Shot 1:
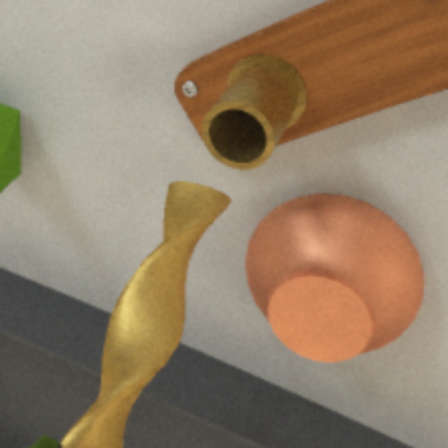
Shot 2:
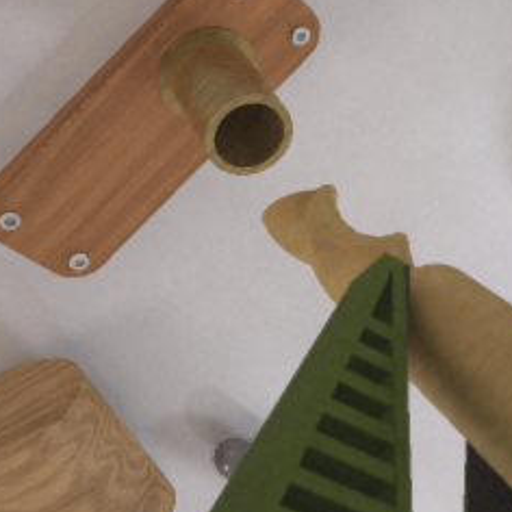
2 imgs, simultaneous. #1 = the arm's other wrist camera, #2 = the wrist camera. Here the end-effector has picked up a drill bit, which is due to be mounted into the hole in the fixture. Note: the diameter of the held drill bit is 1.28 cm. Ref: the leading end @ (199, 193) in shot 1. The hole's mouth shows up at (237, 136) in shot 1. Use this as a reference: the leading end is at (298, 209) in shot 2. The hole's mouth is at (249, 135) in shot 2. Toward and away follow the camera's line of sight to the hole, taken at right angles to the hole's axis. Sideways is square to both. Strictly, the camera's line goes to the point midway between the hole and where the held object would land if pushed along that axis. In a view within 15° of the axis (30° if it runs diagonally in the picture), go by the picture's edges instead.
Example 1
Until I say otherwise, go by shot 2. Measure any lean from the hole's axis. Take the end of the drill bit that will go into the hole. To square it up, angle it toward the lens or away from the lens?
Toward the lens
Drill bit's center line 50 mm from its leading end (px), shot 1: (103, 429)
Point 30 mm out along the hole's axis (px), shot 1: (193, 203)
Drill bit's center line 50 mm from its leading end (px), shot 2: (406, 298)
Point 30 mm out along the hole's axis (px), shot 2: (306, 221)
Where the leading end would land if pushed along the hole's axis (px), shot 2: (250, 135)
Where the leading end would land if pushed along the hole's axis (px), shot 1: (237, 136)
